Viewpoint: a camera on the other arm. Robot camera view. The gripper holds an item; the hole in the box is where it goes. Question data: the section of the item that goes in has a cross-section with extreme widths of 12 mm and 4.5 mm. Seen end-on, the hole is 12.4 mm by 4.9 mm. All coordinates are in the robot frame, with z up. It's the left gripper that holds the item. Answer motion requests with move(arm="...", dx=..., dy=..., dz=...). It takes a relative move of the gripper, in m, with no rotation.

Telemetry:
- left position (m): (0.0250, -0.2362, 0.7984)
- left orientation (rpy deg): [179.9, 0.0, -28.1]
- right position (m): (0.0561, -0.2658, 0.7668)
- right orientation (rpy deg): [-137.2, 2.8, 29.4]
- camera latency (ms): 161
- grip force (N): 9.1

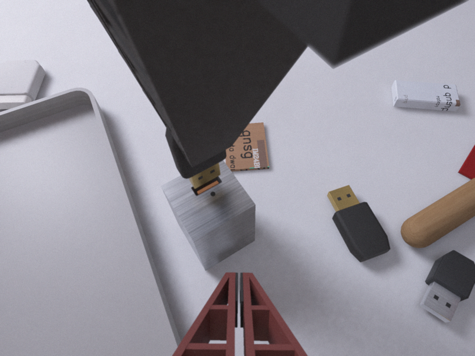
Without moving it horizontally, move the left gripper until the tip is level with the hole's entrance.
move(arm="left", dx=0.0000, dy=0.0000, dz=-0.0055)
